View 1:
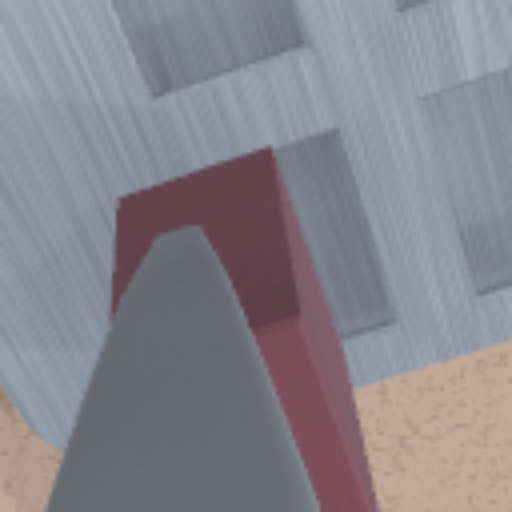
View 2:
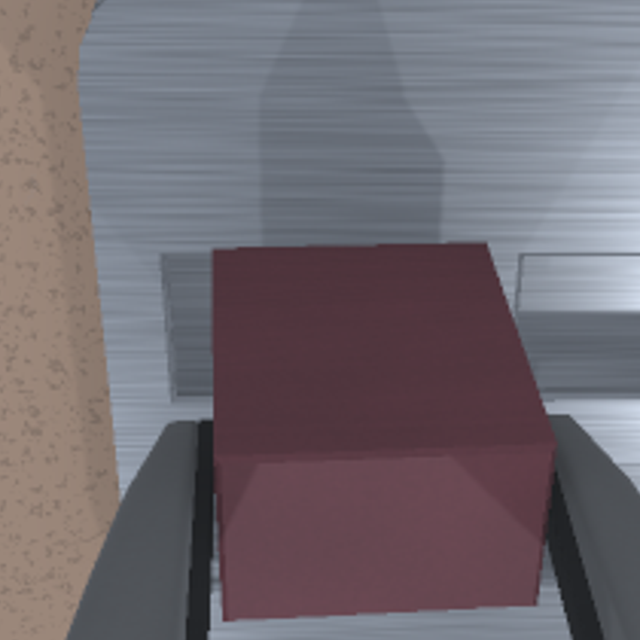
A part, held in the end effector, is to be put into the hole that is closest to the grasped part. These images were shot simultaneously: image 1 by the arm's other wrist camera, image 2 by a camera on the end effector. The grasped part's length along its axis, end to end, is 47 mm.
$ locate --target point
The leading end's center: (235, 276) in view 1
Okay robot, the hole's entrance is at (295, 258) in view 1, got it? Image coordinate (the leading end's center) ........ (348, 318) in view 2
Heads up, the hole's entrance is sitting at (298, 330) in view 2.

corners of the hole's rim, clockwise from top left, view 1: (185, 184), (333, 133), (396, 326), (261, 369)
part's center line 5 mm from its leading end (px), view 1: (237, 293)
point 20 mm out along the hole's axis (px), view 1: (309, 330)
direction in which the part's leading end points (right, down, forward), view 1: [-0.07, -0.56, 0.82]
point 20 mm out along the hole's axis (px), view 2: (299, 408)
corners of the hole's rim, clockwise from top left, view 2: (166, 258), (427, 258), (420, 397), (176, 398)
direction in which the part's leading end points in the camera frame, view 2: [-0.11, -0.59, 0.80]
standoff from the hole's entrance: 10.7 mm
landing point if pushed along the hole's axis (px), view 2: (346, 280)
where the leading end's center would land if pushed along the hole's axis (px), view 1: (231, 239)

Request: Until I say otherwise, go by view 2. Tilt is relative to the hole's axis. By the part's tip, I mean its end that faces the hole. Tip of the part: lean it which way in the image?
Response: Right

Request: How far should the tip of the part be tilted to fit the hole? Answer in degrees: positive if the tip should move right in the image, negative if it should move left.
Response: +3°

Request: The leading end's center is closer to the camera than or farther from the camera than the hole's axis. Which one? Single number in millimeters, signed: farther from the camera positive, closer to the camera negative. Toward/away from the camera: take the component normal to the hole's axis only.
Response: -8.0
